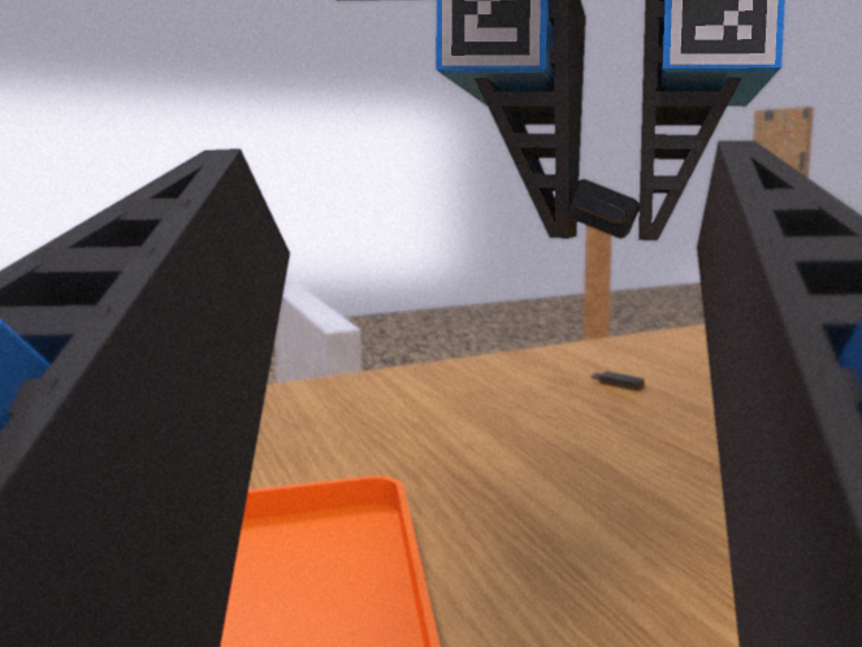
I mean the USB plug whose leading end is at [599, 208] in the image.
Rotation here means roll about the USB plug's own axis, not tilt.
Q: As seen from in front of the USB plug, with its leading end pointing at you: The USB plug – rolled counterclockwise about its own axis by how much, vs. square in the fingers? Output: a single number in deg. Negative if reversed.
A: -21
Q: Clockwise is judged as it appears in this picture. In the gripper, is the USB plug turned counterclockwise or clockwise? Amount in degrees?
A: 21° clockwise
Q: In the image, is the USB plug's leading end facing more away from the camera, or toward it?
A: Toward
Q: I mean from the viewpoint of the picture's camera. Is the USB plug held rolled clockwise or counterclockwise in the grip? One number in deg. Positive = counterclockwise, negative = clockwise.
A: -21
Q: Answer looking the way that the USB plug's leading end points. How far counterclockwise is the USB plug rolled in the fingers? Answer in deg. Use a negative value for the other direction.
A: 21
